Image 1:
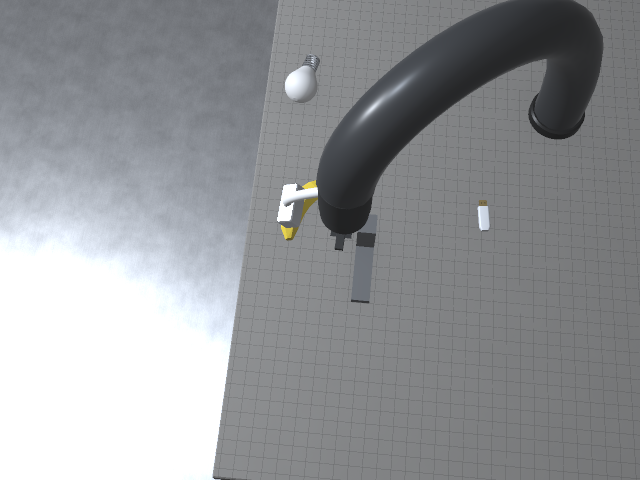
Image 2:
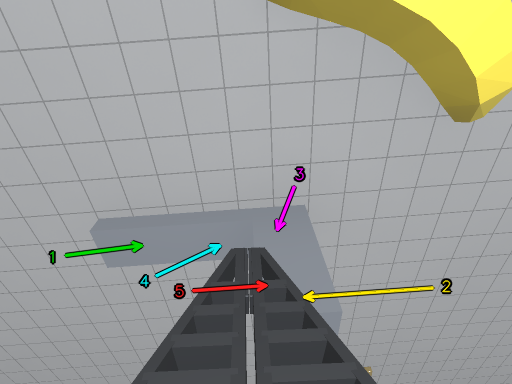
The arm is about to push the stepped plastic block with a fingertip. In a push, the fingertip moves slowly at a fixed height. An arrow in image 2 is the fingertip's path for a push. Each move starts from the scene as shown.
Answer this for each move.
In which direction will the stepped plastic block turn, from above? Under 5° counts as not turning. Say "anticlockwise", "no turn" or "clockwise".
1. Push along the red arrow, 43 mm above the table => no turn
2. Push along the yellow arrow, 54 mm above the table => no turn
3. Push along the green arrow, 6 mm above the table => no turn
